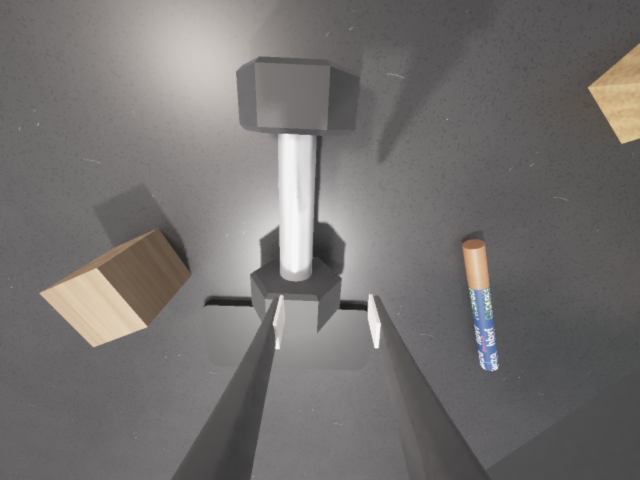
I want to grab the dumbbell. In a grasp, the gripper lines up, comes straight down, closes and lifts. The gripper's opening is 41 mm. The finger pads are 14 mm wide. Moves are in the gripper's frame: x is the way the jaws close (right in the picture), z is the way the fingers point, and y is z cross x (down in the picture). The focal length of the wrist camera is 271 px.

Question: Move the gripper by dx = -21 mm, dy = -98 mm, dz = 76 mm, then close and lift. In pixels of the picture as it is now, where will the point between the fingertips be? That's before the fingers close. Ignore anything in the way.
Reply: (288, 95)

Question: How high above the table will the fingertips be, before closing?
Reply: 26 mm

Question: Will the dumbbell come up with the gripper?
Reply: No

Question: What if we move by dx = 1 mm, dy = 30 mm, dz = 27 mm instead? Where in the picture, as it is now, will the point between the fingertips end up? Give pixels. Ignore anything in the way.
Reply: (327, 317)

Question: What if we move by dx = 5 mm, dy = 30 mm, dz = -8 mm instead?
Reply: (338, 364)
